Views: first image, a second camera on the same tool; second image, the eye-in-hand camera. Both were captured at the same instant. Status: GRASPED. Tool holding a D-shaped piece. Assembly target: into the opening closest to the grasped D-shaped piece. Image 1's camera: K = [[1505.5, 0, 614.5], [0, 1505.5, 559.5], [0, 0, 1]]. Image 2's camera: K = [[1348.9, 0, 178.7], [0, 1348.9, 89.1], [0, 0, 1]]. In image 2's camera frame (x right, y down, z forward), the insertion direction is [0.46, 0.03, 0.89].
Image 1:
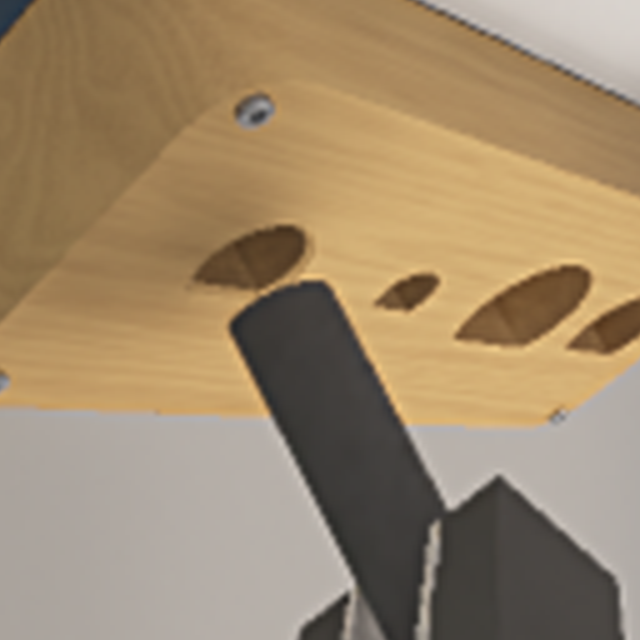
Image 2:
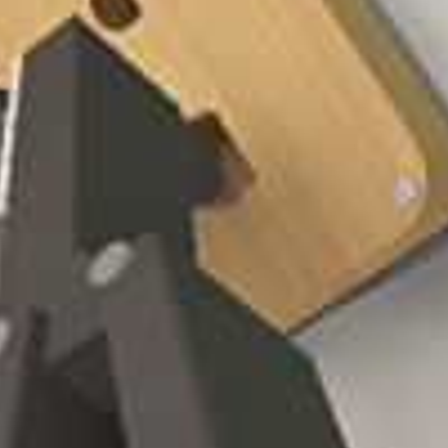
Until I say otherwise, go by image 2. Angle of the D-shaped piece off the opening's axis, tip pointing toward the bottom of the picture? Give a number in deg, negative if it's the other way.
4

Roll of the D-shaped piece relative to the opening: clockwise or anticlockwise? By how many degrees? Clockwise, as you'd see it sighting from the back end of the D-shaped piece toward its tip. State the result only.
Clockwise, 2 deg

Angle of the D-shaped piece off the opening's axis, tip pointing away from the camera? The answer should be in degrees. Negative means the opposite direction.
2
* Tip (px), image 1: (279, 312)
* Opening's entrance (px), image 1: (253, 269)
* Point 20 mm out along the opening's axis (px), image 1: (326, 401)
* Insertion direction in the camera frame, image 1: [-0.50, -0.84, 0.20]
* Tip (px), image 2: (190, 165)
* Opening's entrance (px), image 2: (211, 158)
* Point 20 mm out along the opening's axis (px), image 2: (154, 160)
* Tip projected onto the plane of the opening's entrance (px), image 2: (210, 164)
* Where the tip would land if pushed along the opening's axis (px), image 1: (253, 265)

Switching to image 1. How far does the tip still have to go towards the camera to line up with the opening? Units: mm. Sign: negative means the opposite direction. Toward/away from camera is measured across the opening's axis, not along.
-1.0
